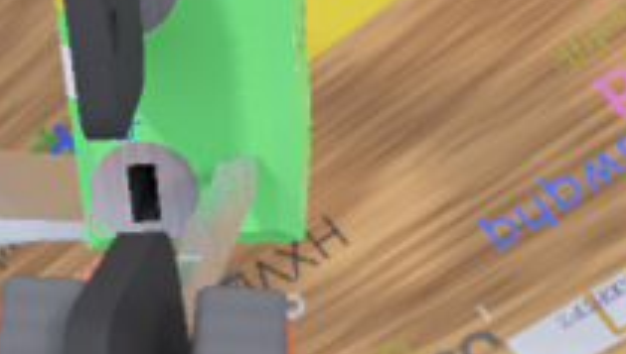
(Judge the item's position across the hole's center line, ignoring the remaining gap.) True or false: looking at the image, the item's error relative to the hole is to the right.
True

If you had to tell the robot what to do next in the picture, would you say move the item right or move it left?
I'd say move it left.

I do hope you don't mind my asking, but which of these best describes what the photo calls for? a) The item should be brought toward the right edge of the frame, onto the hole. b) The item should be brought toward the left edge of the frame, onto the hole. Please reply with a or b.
b

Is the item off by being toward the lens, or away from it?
Toward the lens, 6.3 mm.

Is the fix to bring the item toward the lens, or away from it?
Away from the lens, 6.3 mm.

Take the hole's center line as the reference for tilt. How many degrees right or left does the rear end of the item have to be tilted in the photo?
8° right.

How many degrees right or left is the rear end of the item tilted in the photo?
8° left.

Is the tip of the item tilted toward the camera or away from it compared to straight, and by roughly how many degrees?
Toward the camera, 3°

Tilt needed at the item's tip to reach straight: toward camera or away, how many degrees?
Away, 3°
